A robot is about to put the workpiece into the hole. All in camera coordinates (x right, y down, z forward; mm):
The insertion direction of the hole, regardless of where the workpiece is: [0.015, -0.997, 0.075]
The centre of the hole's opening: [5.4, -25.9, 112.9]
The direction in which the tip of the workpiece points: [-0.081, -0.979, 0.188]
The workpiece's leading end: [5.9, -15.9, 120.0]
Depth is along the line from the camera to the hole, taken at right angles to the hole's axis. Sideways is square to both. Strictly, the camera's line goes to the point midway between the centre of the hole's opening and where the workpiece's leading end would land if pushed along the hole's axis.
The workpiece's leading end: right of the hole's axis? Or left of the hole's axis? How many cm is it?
0.02 cm right
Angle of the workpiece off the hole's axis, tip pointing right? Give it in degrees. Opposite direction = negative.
-6
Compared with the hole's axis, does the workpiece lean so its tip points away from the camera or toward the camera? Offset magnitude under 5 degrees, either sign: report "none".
away
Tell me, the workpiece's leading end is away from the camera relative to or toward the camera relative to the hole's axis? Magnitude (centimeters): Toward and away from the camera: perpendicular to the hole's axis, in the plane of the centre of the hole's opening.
0.79 cm away
